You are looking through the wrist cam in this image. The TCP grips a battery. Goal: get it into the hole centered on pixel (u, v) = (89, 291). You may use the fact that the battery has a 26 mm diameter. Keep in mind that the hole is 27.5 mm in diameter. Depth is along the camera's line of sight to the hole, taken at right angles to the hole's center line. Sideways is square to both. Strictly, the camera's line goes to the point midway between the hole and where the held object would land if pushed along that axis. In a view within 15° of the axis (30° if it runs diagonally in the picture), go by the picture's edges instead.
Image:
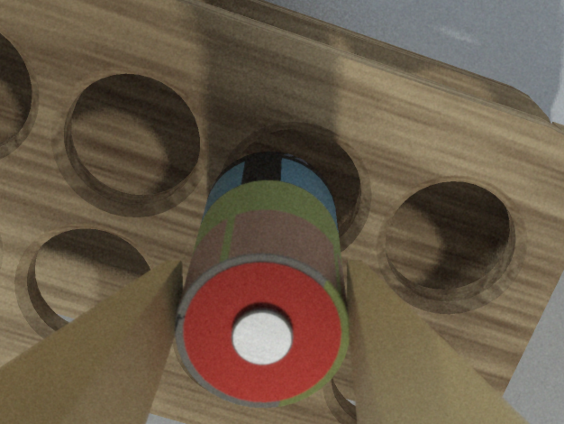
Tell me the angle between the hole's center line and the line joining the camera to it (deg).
30 deg
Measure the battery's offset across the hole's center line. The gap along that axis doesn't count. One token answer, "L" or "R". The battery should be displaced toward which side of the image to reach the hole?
L
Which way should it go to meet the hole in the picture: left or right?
Left
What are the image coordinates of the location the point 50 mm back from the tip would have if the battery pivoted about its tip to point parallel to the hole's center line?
(256, 334)
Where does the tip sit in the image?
(270, 212)
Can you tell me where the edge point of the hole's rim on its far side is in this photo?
(72, 345)
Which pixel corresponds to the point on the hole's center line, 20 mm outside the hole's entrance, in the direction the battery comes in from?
(64, 338)
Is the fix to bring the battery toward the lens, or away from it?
Away from the lens, 32.0 mm.
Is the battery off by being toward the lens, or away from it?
Toward the lens, 32.0 mm.
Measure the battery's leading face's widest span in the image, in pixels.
129 px
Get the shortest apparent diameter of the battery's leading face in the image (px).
119 px
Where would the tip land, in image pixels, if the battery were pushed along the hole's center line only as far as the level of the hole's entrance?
(271, 206)
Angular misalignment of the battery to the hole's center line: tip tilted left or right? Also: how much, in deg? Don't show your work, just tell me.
left, 1 deg
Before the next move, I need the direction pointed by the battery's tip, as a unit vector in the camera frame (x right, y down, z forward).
[-0.02, -0.36, 0.93]
